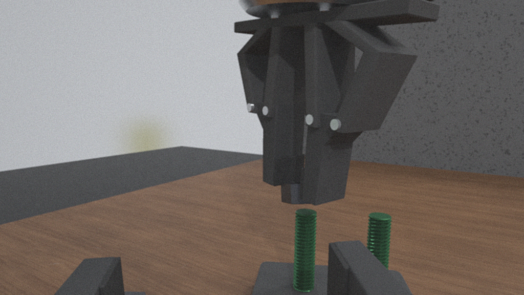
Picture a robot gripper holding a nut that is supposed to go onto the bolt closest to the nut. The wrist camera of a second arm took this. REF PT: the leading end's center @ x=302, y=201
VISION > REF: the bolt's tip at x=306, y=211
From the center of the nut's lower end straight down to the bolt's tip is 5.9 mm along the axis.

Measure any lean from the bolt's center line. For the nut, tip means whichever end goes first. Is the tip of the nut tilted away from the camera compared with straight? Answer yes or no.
no
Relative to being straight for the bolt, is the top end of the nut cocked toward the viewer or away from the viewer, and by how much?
Away from the viewer, 9°
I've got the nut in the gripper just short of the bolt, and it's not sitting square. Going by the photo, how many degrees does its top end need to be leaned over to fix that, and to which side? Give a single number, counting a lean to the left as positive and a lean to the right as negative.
-4°
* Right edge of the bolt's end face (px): x=316, y=212
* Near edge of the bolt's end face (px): x=306, y=214
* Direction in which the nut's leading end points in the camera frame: [0.03, 1.00, -0.02]
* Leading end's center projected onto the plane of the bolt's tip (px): x=301, y=212
